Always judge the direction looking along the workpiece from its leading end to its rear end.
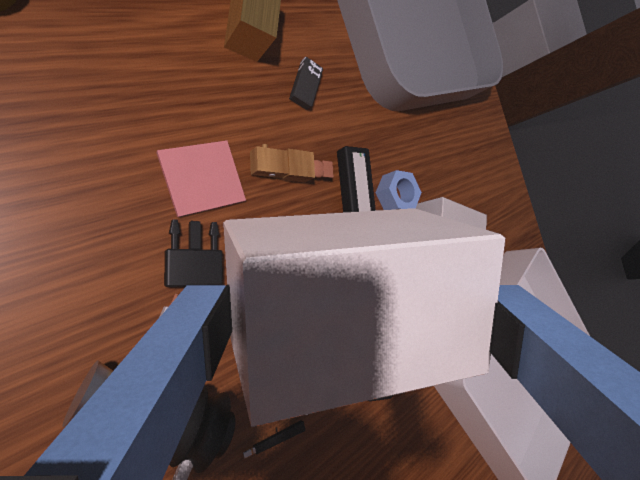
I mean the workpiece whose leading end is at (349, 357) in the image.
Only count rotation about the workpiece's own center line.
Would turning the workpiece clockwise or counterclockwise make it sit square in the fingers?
counterclockwise

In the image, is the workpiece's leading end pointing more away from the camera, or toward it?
away

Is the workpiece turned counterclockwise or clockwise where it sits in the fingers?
clockwise
